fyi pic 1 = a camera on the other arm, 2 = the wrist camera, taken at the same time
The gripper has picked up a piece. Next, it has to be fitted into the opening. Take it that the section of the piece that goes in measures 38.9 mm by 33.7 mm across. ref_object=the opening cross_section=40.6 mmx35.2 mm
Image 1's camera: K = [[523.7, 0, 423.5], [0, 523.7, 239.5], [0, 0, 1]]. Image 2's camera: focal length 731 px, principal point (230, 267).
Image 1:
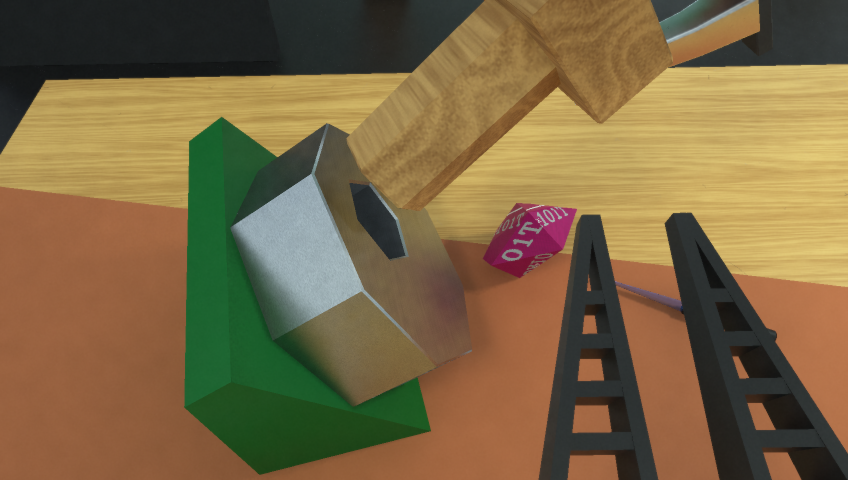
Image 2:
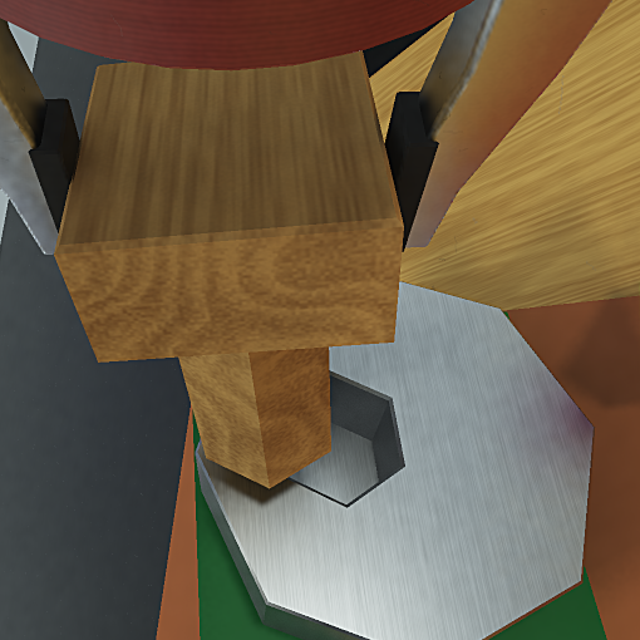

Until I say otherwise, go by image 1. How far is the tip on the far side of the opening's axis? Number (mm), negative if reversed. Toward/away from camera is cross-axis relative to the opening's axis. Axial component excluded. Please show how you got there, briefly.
Image 1: tip at (381, 177), opening at (379, 219)
Image 2: tip at (267, 425), opening at (336, 435)
Let g be the gap along the axis, d the offset away from image 1's camera, and s the offset downward in image 1
s ≈ -13.5 mm
In image 1 it looks 8.8 mm out along the axis: 0.94 g + 0.35 d + 0.01 s = 8.8
In image 2 it looks -3.6 mm out along the axis: 0.36 g + 0.86 d - 0.37 s = -3.6
Solving: g = 15.7 mm, d = -16.6 mm
=> -16.6

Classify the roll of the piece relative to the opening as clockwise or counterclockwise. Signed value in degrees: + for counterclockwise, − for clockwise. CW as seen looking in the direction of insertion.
-3

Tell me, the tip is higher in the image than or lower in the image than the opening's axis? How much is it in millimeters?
13.5 mm higher

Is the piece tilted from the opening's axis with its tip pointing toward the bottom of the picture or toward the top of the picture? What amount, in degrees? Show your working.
Tip at (381, 177)
50 mm back along its center line: (482, 82)
If it were straight, that would be at (497, 105)
The difference has a component of 27.7 px toward the top of the picture
At about 2.89 px/mm, that's 27.7 / 2.89 = 9.6 mm
Its back end leans asin(9.6 / 50) = 11° that way, so its tip points toward the bottom of the picture
=> 11° down

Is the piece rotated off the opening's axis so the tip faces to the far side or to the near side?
near side
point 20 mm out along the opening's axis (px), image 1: (419, 195)
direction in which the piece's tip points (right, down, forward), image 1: [-0.73, 0.64, 0.25]
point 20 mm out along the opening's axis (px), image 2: (344, 409)
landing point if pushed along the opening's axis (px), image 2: (265, 444)
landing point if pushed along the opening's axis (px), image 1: (349, 198)

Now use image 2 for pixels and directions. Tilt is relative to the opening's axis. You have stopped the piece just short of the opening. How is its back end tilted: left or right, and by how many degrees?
Left, 8°
